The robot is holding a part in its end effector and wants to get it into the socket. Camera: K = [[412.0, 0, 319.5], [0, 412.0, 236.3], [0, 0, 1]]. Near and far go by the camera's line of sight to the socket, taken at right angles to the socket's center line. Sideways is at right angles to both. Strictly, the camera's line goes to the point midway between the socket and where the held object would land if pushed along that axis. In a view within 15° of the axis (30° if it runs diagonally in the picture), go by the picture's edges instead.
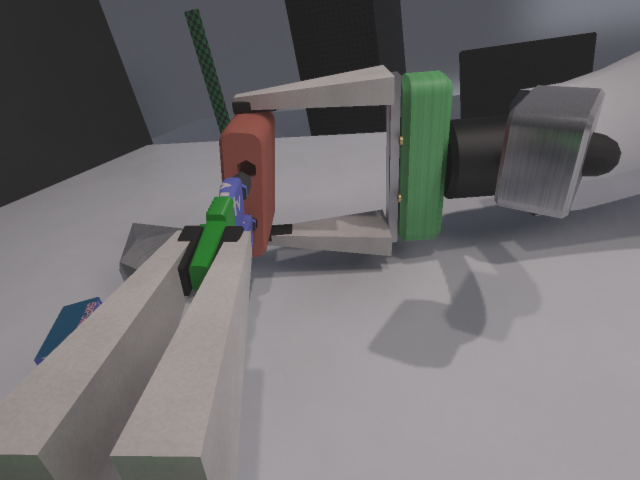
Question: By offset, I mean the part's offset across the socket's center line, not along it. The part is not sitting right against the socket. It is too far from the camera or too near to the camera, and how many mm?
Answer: Too near to the camera, by 4.5 mm.
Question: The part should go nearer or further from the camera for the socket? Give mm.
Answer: Further, 4.5 mm.
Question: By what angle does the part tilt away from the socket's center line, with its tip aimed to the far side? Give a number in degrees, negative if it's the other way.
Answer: 0
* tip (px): [242, 180]
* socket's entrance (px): [246, 170]
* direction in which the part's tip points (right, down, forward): [0.01, -0.51, 0.86]
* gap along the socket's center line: 22.6 mm
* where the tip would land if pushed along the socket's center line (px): [250, 162]
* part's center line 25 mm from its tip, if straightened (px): [231, 206]
